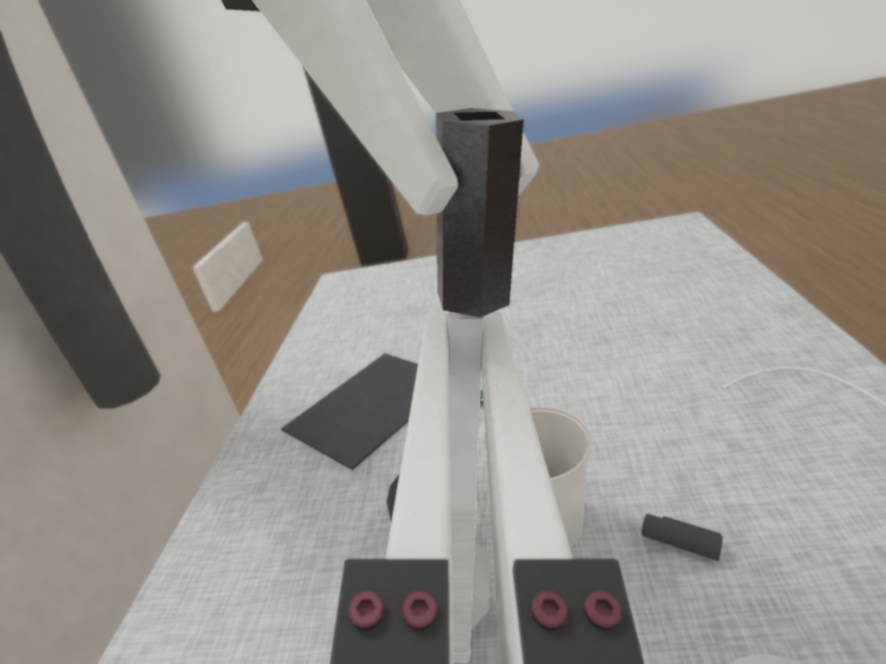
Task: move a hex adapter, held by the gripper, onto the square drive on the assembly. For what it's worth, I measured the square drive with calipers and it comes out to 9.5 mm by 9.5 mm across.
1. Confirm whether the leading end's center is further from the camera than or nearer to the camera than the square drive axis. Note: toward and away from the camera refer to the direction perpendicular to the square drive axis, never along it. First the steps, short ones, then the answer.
Leading end at [472, 299], square drive at [465, 310]
Gap along the axis ≈ 5.6 mm
Pushed straight on, it lands at [471, 317]
Its miss has a component of 7.4 px nearer to the camera
Scale that way ≈ 1.84 px/mm
Offset = 7.4 / 1.84 = 4.0 mm
Final answer: Nearer

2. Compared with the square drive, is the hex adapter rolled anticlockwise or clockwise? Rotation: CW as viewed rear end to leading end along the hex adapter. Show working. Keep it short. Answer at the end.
Across its leading end, its midline runs from [439, 301] to [505, 296]
Matched to the square drive, that would run from [439, 299] to [505, 299]
So it's rolled about 9° anticlockwise
Final answer: Anticlockwise

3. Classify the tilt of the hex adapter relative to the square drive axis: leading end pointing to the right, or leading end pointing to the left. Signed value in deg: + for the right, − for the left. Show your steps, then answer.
Leading end at [472, 299]
30 mm back along its center line: [476, 185]
If it were straight, that would be at [476, 185]
The difference has a component of 0.0 px to the right
At about 4.3 px/mm, that's 0.0 / 4.3 = 0.0 mm
Its rear end leans asin(0.0 / 30) = 0° that way
Final answer: 0
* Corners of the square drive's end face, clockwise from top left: [448, 301], [481, 301], [484, 318], [448, 318]
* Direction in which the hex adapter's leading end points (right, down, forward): [0.00, 0.85, 0.53]
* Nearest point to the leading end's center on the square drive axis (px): [466, 292]
